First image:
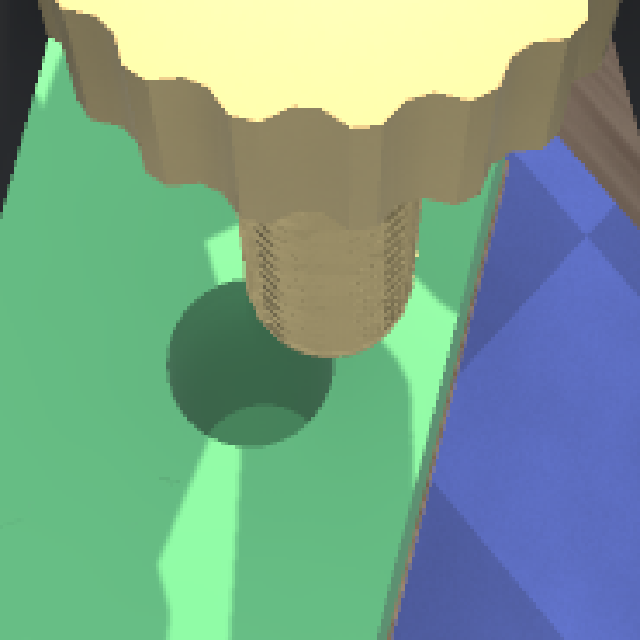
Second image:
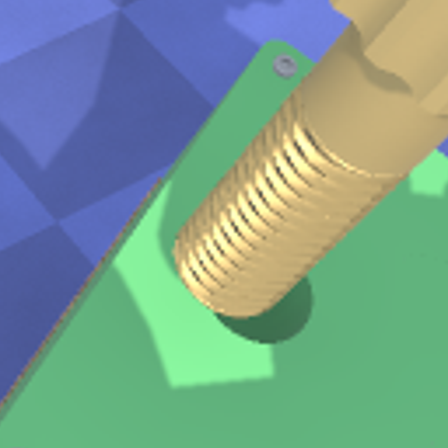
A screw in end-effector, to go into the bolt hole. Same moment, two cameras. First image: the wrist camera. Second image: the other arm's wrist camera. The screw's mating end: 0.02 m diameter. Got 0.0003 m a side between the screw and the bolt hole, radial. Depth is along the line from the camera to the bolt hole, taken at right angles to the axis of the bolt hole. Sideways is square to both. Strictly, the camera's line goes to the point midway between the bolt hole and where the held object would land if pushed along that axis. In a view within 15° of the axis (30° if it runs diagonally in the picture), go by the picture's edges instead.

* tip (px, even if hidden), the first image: (329, 277)
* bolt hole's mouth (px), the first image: (250, 361)
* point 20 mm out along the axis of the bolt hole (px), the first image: (243, 307)
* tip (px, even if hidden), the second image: (229, 264)
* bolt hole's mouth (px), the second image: (257, 288)
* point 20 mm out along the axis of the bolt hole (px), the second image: (309, 236)
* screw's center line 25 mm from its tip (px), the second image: (296, 191)
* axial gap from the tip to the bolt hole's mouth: 12.8 mm
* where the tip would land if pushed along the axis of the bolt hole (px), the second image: (199, 297)
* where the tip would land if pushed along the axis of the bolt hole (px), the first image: (329, 313)
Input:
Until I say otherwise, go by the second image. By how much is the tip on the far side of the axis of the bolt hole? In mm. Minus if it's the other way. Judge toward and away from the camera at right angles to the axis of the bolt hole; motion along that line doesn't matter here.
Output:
-9.6
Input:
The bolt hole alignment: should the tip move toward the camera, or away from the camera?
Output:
away
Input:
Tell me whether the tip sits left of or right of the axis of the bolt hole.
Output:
left
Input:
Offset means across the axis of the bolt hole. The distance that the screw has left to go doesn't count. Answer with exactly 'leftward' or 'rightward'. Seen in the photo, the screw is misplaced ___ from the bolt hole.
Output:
leftward
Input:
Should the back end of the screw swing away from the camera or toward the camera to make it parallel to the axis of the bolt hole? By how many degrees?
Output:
0 degrees
